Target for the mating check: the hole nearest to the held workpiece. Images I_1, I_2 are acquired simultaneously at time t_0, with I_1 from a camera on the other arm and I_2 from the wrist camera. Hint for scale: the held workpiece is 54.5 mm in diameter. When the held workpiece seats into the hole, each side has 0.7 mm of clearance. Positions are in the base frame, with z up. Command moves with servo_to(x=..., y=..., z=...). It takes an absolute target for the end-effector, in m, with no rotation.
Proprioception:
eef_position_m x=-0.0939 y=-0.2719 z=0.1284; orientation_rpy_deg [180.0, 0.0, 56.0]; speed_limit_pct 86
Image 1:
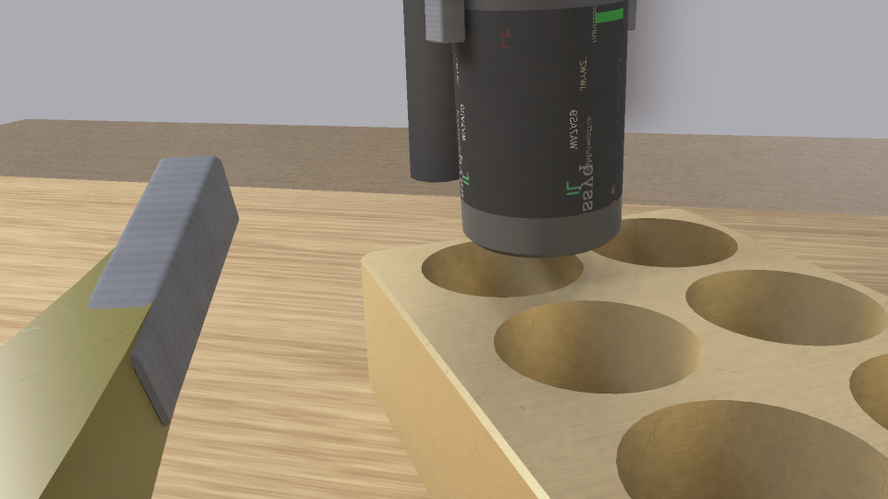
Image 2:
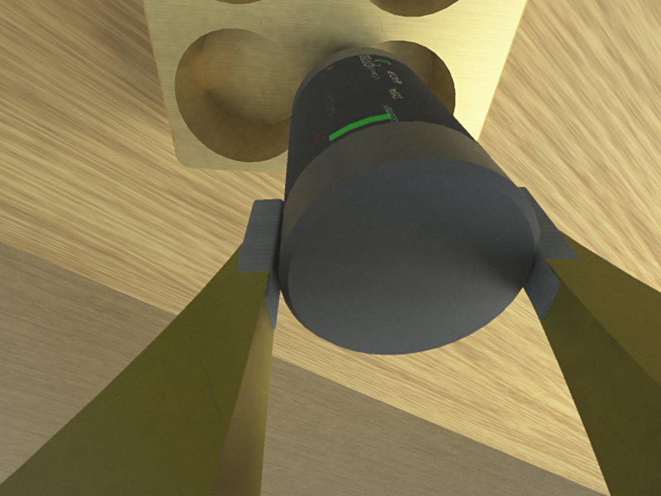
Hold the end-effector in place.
servo_to(x=-0.0939, y=-0.2719, z=0.1284)
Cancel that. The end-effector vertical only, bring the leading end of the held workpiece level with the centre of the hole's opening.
servo_to(x=-0.0939, y=-0.2719, z=0.1172)
